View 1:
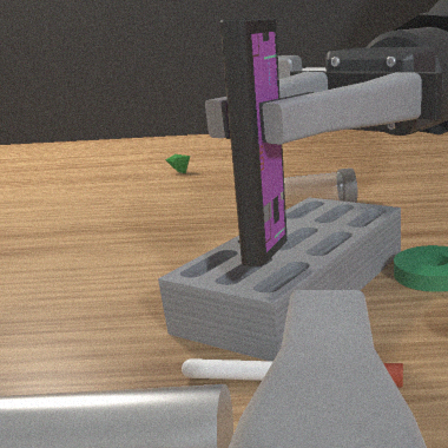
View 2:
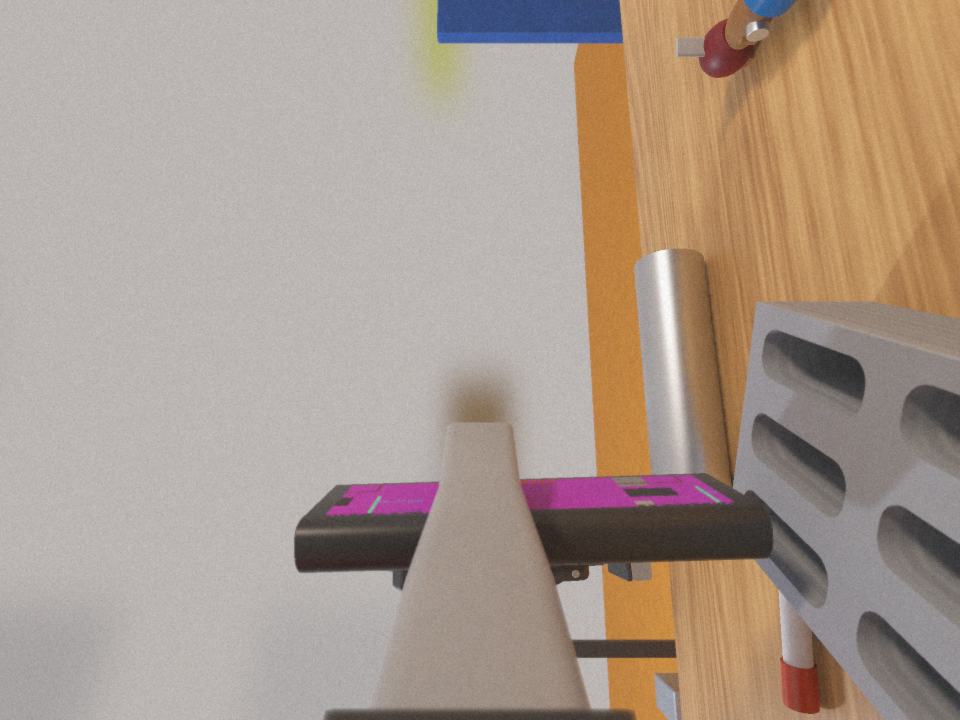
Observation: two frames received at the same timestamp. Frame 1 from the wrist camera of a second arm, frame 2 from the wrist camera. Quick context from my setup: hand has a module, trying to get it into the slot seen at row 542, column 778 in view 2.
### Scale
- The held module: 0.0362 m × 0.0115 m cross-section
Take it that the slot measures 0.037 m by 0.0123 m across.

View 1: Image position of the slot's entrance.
[282, 276]
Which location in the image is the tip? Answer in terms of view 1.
[265, 251]
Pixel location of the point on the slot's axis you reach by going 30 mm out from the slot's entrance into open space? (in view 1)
[277, 215]
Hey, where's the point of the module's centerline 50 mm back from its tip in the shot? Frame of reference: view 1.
[257, 143]
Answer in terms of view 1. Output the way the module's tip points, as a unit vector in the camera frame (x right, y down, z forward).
[0.02, 0.91, 0.42]
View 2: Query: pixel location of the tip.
[732, 511]
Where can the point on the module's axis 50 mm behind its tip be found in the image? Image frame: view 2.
[523, 517]
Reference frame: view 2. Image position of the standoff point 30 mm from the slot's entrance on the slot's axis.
[654, 542]
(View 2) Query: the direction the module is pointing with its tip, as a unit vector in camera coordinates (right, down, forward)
[1.00, -0.03, -0.01]
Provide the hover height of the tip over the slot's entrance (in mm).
12 mm
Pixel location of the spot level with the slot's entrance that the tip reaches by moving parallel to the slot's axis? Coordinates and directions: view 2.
[781, 511]
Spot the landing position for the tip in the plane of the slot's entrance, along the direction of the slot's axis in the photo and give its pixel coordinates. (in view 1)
[267, 274]
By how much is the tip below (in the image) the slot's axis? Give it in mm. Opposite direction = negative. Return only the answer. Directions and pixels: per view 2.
-7
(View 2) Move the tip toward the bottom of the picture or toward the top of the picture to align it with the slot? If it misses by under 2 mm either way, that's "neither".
Down
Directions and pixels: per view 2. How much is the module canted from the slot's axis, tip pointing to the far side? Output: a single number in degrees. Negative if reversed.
-1
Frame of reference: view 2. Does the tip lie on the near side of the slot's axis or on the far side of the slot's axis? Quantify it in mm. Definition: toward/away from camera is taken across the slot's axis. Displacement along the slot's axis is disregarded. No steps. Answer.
Near side, 3 mm
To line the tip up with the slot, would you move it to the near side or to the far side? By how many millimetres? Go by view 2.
Far side, 3 mm
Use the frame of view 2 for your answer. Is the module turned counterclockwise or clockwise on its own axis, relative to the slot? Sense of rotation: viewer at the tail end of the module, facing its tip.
Counterclockwise
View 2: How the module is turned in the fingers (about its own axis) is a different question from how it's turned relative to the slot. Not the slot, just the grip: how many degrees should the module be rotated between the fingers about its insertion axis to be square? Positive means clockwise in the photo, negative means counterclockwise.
20°
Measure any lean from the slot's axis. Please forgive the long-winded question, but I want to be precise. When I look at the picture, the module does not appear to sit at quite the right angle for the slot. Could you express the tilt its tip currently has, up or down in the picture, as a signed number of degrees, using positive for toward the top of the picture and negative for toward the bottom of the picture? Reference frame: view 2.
+2°
